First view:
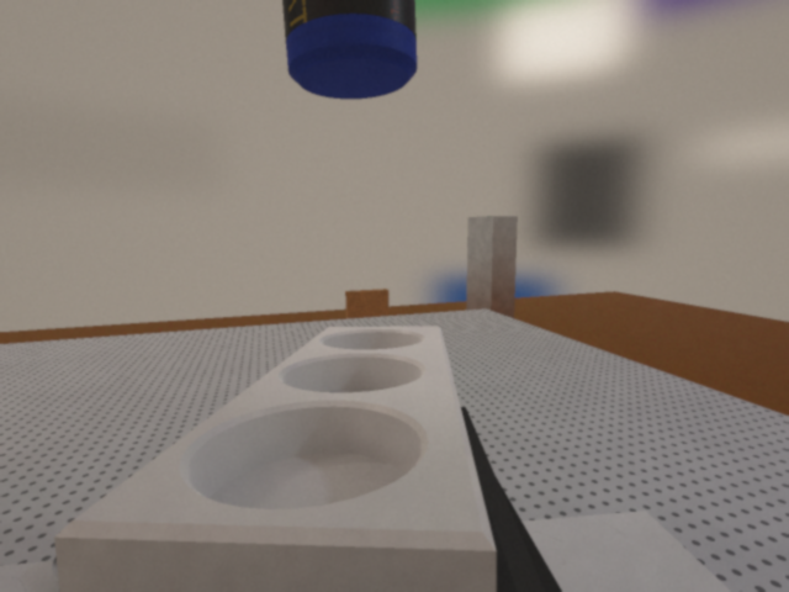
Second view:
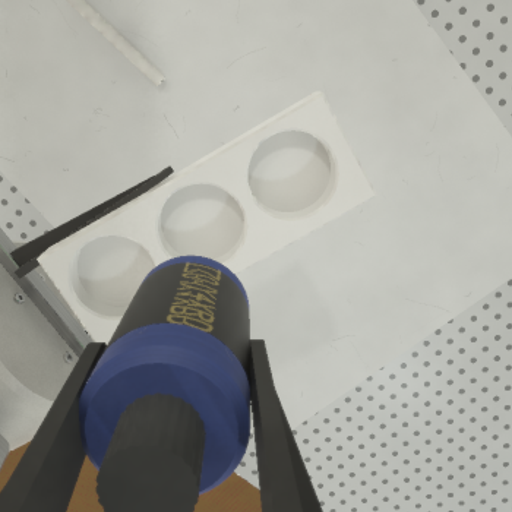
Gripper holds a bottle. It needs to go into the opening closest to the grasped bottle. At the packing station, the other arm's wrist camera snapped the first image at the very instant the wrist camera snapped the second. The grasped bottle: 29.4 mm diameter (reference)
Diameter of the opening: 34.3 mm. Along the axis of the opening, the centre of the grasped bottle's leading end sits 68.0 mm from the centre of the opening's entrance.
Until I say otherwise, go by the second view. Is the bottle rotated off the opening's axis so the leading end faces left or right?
Right

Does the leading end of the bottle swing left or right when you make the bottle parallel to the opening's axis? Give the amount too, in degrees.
Left, 3°

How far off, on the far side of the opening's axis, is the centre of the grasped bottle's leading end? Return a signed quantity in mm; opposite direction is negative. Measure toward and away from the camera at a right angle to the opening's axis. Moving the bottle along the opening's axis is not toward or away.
+2.6

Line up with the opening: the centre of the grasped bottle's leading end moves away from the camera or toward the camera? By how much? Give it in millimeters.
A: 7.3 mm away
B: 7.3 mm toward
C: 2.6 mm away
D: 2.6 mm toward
D

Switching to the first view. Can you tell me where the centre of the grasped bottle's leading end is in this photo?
(353, 81)

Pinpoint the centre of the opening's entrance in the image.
(353, 369)

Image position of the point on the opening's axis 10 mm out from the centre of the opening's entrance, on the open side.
(352, 329)

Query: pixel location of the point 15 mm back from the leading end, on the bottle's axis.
(349, 10)

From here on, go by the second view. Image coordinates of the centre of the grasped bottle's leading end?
(193, 306)

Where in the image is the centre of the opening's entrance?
(201, 227)

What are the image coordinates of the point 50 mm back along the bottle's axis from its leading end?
(160, 436)

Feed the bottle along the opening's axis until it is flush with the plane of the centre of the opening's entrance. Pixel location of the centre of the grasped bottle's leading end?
(201, 233)

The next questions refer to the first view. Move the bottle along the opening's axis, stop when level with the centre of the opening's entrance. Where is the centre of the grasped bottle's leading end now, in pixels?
(361, 370)

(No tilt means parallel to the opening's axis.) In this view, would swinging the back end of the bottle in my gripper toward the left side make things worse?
Yes
